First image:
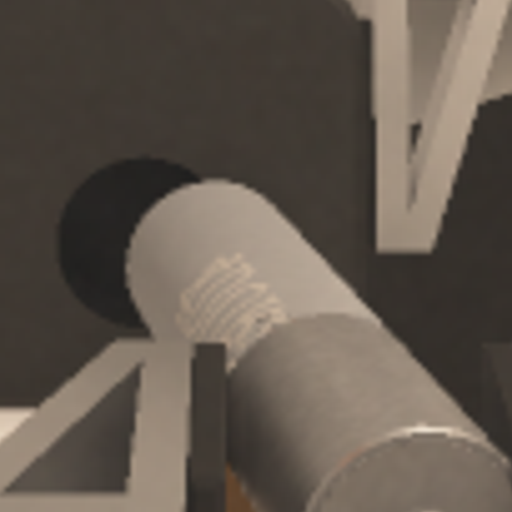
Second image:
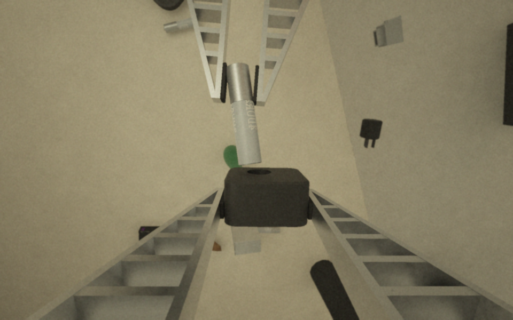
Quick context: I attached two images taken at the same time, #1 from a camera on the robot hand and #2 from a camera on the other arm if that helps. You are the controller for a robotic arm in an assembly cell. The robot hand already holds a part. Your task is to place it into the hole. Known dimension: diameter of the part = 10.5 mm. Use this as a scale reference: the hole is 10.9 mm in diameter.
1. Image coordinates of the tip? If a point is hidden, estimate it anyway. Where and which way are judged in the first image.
(209, 261)
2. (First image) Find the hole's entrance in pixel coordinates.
(143, 242)
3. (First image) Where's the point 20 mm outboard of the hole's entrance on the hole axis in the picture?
(151, 279)
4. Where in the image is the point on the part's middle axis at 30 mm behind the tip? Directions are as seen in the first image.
(333, 430)
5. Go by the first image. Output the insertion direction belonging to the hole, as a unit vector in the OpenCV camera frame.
[-0.11, -0.02, 0.99]
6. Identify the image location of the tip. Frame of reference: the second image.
(250, 164)
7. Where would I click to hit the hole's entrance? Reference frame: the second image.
(259, 171)
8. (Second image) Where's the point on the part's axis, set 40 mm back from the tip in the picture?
(238, 76)
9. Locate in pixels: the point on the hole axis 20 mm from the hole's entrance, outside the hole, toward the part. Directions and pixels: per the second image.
(260, 126)
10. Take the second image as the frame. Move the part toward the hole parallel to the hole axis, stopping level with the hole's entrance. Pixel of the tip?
(250, 171)
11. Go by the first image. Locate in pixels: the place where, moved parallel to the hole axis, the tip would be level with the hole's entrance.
(206, 256)
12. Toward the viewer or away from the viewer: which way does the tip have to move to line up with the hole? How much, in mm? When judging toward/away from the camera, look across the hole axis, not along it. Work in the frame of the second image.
Toward, 0.9 mm
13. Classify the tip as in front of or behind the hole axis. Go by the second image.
Behind
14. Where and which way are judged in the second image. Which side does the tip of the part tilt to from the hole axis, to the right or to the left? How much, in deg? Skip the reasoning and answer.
Right, 9°
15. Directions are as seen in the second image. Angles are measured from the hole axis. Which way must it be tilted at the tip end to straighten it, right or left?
left
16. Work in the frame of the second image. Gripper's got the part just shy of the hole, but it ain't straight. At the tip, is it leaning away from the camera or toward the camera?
Toward
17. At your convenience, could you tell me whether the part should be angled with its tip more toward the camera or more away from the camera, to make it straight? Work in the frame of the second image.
Away
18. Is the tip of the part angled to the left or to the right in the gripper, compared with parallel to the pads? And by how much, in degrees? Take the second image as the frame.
Right, 12°
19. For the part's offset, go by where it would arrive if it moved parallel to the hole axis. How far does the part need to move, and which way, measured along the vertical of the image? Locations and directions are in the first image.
0.9 mm toward the top
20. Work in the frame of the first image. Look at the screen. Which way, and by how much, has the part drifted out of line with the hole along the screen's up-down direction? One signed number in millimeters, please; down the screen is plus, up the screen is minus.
+0.9 mm
